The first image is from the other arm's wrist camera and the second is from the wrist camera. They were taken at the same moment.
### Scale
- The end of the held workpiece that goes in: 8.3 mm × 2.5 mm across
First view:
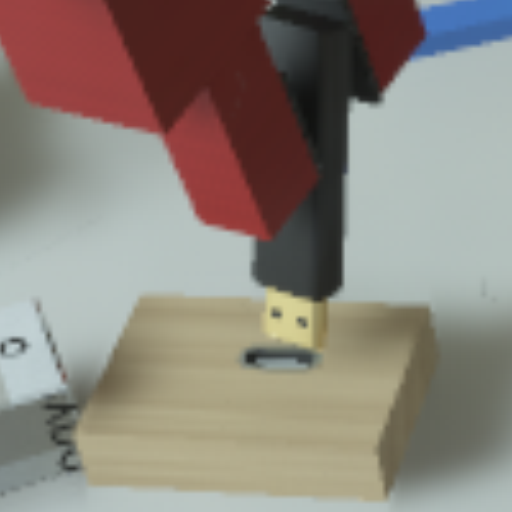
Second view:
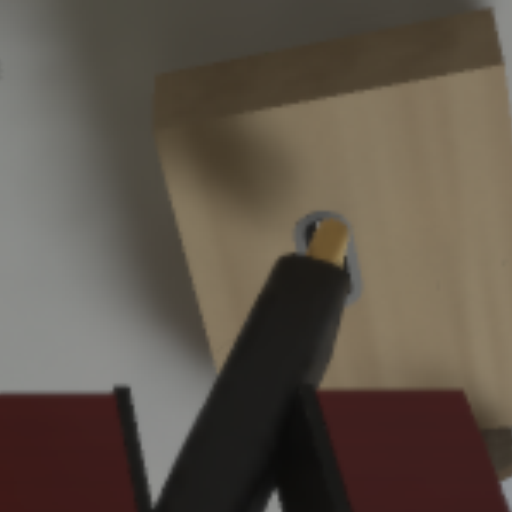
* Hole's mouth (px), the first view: (280, 358)
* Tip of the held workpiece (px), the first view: (295, 340)
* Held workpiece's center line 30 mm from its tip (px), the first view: (302, 94)
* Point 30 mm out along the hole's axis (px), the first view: (231, 145)
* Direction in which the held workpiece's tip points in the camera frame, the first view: [-0.07, 0.84, 0.54]
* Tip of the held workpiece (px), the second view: (327, 260)
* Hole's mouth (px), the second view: (328, 260)
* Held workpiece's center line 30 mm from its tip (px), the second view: (218, 493)
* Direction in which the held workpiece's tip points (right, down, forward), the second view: [0.46, -0.56, 0.69]
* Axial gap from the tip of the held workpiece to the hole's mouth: 3.0 mm
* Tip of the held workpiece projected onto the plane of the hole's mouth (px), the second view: (325, 237)
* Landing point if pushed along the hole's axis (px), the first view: (299, 360)
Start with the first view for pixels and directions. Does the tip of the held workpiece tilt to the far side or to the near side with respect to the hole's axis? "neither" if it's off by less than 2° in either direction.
Near side
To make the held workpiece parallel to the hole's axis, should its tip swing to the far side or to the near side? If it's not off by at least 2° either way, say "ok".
Far side
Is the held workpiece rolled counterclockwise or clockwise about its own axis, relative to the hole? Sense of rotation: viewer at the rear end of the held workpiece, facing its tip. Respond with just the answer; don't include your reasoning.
Clockwise
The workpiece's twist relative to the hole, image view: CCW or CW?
CW
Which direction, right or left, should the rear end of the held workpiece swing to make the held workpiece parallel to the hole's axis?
Left
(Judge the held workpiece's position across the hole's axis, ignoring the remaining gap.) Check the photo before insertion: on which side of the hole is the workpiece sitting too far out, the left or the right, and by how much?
The right, 2.2 mm
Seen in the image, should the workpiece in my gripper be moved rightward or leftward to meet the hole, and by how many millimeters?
Leftward, 2.2 mm
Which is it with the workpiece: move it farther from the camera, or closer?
Move it farther from the camera, 1.1 mm.
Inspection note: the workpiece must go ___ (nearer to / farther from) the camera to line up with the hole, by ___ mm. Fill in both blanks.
Farther from, 1.1 mm
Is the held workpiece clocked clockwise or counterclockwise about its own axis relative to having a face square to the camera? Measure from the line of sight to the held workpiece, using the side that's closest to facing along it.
Clockwise
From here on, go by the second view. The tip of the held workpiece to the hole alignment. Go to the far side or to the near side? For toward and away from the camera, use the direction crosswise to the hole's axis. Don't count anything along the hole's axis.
Far side
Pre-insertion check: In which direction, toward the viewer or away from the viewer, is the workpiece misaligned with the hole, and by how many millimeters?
Toward the viewer, 2.4 mm
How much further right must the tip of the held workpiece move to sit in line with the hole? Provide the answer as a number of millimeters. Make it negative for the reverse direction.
0.1
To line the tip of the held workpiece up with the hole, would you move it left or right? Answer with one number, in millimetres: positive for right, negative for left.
0.1
